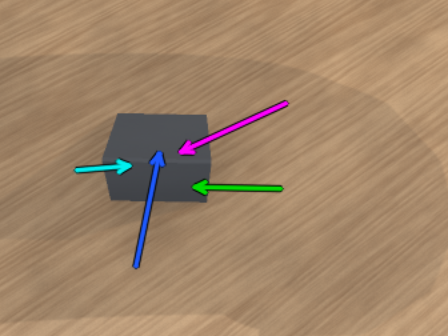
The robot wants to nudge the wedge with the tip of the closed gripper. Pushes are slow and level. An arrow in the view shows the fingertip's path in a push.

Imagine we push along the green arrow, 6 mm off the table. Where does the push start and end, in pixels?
From (280, 188) to (194, 187)

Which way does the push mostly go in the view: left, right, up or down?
left

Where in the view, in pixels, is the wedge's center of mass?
(159, 156)

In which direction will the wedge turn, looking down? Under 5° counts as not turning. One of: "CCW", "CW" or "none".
CW
